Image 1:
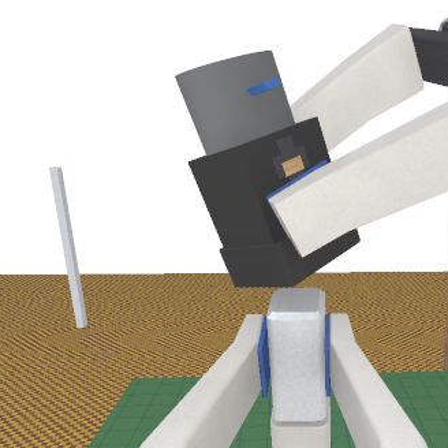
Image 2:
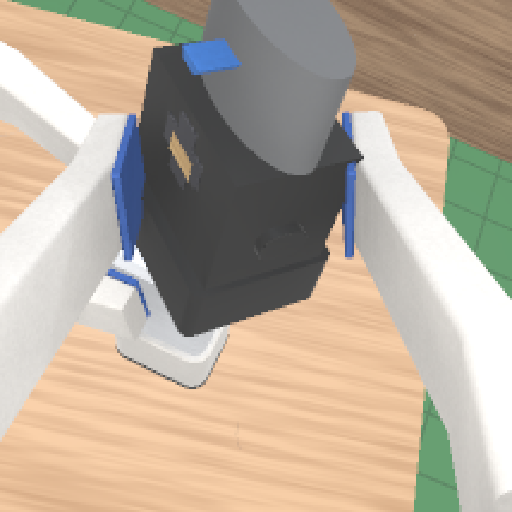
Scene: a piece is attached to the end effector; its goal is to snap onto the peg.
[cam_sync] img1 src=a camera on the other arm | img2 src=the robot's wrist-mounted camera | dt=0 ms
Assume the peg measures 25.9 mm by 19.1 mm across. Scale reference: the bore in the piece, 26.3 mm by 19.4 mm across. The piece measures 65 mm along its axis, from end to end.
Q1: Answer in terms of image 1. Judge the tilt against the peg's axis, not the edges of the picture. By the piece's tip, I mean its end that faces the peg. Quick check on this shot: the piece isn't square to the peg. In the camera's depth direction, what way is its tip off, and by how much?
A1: Toward the camera, 2.1°

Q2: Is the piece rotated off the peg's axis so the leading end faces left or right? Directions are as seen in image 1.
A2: right

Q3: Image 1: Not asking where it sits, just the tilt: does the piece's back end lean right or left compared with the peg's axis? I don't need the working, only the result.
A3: left

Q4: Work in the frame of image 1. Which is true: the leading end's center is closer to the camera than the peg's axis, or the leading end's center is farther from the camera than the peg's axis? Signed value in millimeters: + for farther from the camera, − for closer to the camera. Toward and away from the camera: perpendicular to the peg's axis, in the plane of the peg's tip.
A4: 9.2

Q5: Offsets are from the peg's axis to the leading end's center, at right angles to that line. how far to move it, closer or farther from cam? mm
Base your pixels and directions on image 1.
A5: closer, 9.2 mm

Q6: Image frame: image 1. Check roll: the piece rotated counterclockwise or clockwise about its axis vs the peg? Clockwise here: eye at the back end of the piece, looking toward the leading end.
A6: clockwise

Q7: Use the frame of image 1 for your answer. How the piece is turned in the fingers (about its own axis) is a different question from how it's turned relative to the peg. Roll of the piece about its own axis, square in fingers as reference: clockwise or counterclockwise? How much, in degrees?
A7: counterclockwise, 28.8 deg
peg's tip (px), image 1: [297, 299]
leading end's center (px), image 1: [298, 263]
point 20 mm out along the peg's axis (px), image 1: [294, 242]
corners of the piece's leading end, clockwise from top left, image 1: [232, 288], [302, 245], [363, 240], [293, 287]
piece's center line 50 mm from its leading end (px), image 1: [245, 115]
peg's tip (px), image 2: [174, 245]
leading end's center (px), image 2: [212, 246]
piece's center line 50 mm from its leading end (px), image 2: [265, 72]
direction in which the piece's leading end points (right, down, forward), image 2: [-0.26, 0.68, 0.69]
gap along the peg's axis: 9.6 mm
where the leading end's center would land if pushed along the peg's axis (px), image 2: [210, 263]
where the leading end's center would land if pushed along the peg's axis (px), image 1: [299, 289]

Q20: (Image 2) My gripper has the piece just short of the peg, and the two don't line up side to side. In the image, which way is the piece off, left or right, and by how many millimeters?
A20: Right, 8.4 mm

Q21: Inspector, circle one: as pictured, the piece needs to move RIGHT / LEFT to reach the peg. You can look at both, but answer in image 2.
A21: Left
